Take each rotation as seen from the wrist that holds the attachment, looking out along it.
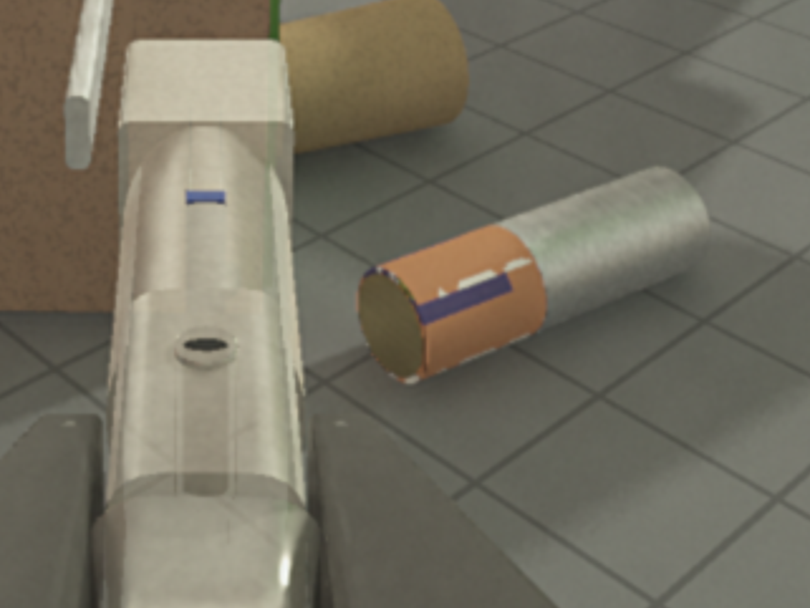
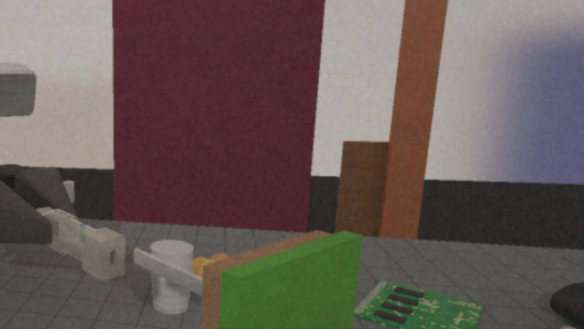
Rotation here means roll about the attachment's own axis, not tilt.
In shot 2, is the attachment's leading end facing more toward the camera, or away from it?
Toward
